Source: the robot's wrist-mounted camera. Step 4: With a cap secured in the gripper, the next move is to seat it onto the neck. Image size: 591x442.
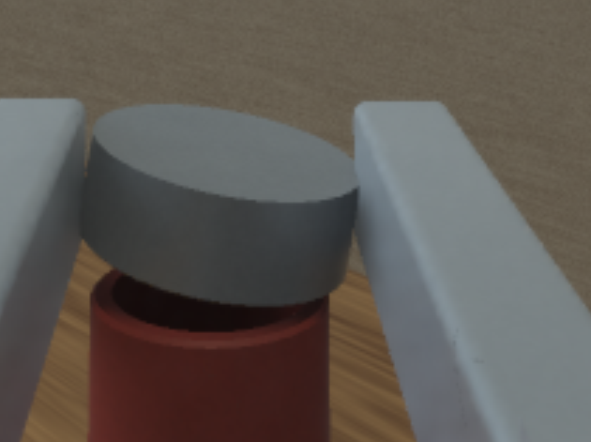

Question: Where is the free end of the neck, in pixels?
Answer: [209, 290]
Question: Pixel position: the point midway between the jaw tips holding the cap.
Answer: [219, 170]
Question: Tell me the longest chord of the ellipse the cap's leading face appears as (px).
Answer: 274 px
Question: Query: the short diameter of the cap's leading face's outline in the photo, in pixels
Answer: 105 px
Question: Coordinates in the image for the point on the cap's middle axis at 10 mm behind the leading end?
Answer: [223, 167]
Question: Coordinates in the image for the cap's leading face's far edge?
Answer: [212, 195]
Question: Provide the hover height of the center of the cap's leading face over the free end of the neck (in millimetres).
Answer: 4.4 mm
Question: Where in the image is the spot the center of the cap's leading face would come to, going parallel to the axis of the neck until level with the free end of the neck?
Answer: [211, 277]
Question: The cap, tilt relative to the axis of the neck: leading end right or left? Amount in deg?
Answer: left, 9.0°
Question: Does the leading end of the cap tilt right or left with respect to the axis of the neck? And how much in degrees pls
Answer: left, 9.0°
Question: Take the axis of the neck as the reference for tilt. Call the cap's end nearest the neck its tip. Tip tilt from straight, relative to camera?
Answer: 1.7° away from the camera.
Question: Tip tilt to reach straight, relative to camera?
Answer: 1.7° toward the camera.
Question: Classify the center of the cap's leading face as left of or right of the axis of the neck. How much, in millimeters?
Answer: right, 0.3 mm
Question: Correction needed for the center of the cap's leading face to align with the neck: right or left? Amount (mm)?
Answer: left, 0.3 mm
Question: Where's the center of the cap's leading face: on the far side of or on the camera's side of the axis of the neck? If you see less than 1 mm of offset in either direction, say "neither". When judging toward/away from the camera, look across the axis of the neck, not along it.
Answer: far side
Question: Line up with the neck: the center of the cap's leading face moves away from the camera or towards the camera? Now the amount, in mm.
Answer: towards, 4.1 mm
